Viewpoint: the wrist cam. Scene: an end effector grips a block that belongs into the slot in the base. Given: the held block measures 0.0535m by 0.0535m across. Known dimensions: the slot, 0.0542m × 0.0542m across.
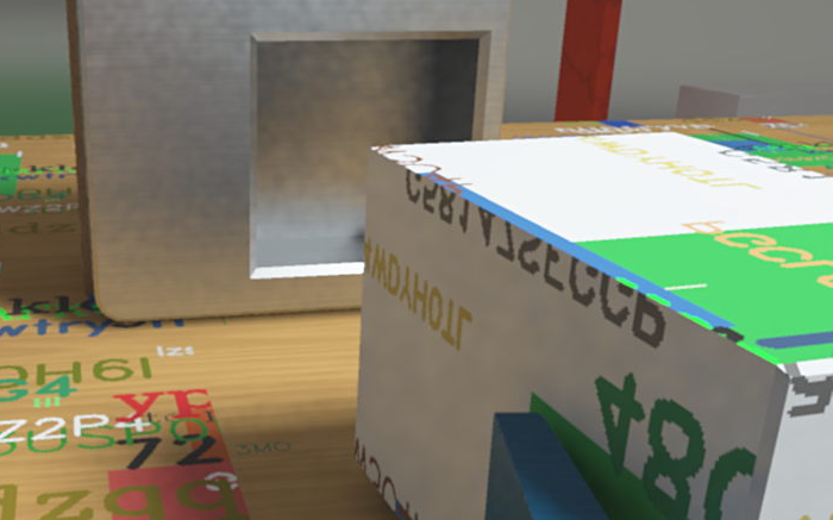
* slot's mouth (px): x=368, y=157
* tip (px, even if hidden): x=508, y=297
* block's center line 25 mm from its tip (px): x=589, y=351
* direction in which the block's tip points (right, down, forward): [-0.26, -0.37, 0.89]
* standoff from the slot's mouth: 83.4 mm
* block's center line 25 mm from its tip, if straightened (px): x=578, y=349
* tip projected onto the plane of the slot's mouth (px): x=367, y=192
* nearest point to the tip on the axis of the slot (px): x=511, y=247
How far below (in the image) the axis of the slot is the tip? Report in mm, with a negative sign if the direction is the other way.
8.6
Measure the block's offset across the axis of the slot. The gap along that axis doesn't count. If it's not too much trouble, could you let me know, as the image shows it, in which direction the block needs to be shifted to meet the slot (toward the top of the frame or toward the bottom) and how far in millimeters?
Toward the top of the frame, 8.6 mm
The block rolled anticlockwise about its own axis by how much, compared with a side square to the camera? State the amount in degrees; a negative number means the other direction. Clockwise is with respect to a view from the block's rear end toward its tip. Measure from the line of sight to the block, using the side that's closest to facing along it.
34
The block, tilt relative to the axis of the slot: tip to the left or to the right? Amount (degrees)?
4° left
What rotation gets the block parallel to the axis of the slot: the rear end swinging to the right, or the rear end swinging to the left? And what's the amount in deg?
4° left
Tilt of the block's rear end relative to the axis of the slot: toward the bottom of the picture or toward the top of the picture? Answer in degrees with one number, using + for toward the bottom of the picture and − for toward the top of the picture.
1
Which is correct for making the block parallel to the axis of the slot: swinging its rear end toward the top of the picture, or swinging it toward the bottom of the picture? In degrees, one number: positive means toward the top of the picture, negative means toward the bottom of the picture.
1
